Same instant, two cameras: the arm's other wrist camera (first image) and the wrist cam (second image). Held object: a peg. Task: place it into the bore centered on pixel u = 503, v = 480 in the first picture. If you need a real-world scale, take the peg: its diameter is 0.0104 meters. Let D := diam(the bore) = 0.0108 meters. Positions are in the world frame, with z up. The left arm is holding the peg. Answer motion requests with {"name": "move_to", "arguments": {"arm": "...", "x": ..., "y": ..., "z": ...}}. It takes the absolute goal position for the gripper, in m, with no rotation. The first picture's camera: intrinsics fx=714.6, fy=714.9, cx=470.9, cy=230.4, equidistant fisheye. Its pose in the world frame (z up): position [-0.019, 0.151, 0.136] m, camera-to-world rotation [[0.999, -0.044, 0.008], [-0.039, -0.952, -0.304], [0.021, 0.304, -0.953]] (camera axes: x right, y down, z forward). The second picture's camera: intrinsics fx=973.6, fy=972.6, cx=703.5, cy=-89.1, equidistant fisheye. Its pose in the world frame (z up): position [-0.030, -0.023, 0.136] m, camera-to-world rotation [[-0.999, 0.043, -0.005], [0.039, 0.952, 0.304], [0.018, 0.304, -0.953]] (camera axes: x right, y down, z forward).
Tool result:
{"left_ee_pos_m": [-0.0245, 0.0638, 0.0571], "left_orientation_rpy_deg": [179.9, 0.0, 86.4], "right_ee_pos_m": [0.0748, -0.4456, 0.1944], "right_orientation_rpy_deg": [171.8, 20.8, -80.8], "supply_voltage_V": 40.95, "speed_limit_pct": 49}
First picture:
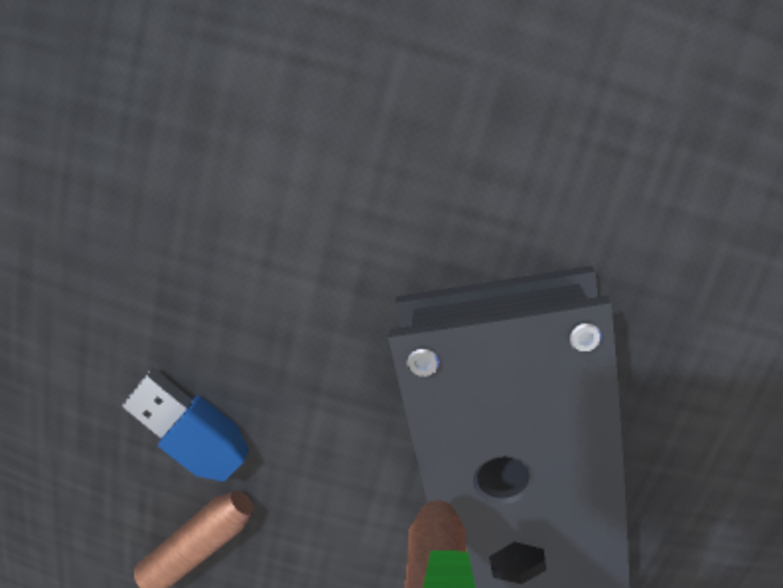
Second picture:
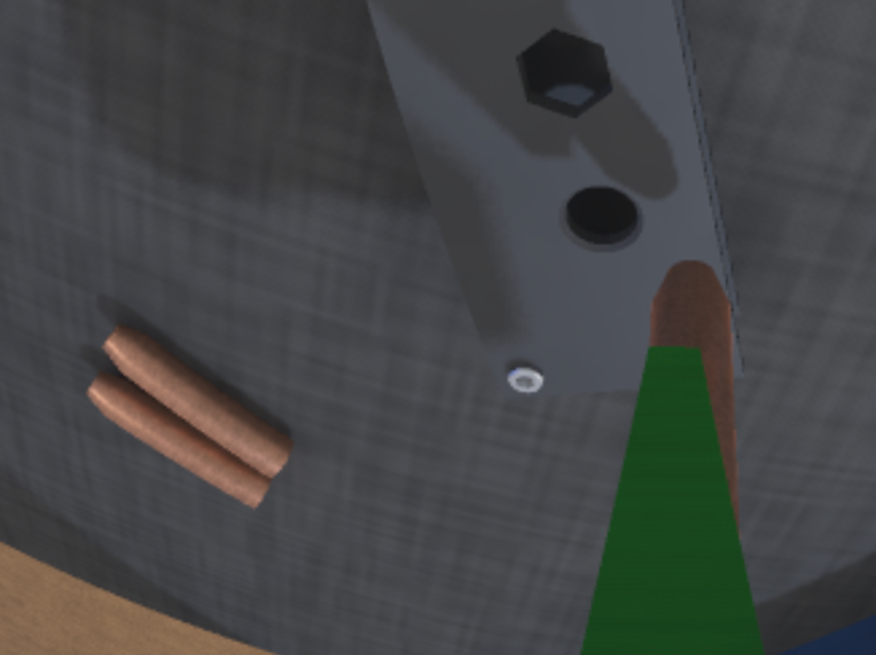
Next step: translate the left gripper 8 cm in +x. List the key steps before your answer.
Now at [-0.0245, 0.0638, 0.0571]
Move by [0.0800, 0.0000, 0.0000]
x: -0.0245 + 0.0800 = 0.0555
y: 0.0638 + 0.0000 = 0.0638
z: 0.0571 + 0.0000 = 0.0571
Answer: {"name": "move_to", "arguments": {"arm": "left", "x": 0.0555, "y": 0.0638, "z": 0.0571}}
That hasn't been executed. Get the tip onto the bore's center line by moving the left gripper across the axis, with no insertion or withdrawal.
{"name": "move_to", "arguments": {"arm": "left", "x": -0.0115, "y": 0.0620, "z": 0.0571}}
